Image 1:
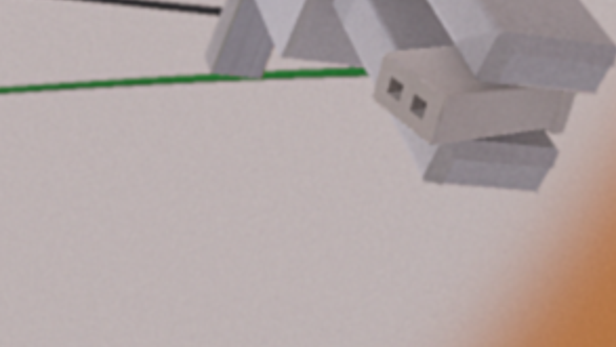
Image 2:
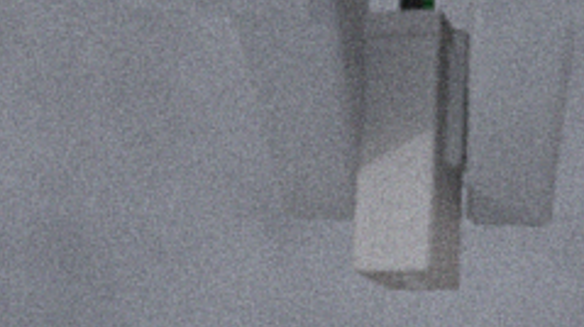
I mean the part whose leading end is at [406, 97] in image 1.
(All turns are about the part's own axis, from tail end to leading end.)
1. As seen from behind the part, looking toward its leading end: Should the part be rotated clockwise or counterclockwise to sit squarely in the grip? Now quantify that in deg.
12 deg counterclockwise
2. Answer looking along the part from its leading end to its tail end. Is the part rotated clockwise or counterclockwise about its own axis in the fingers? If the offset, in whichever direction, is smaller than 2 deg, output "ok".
Counterclockwise
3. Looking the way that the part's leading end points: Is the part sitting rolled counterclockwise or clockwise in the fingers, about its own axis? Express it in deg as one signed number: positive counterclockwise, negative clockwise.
-12
